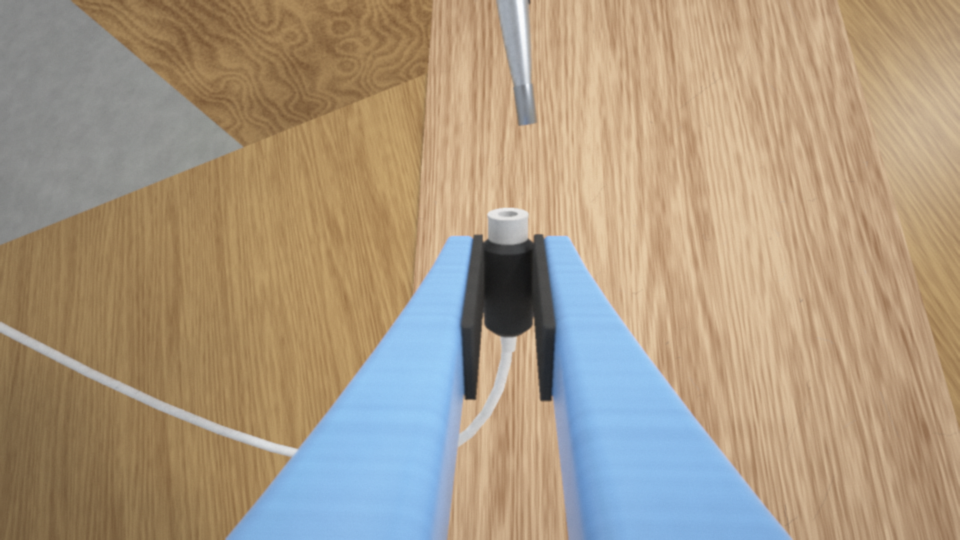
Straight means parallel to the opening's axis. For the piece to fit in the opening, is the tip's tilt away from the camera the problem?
No
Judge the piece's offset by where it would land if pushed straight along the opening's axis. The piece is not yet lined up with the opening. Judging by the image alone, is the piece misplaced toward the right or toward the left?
Toward the right
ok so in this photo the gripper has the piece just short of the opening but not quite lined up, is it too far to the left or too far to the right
too far to the right
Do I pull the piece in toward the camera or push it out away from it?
Push it out away from the camera, 3 mm.
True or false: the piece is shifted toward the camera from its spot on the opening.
True
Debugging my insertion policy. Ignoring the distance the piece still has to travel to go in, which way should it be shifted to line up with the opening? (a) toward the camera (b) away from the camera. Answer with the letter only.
b
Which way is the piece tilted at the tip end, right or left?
Right
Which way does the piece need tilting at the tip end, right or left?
Left
